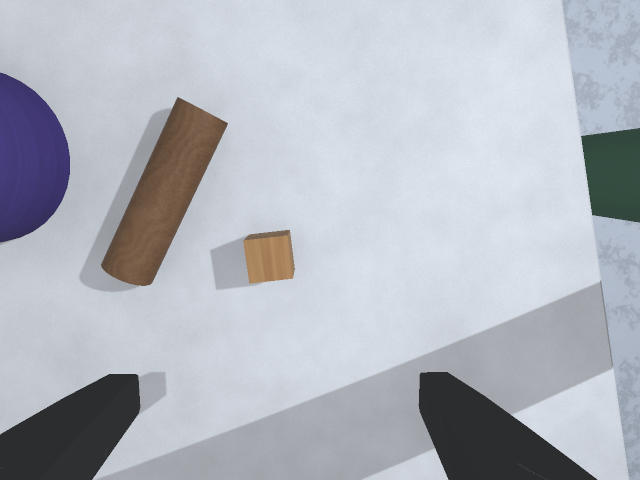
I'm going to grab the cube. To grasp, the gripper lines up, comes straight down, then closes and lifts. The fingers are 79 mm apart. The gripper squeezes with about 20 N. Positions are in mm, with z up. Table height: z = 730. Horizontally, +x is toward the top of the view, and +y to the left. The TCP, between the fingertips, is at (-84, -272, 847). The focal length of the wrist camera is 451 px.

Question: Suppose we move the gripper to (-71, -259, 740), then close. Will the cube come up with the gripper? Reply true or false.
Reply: true

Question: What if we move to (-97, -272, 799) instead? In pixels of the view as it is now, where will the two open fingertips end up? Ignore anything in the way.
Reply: (188, 362) and (390, 361)

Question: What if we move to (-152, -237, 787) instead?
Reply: (119, 473) and (301, 471)
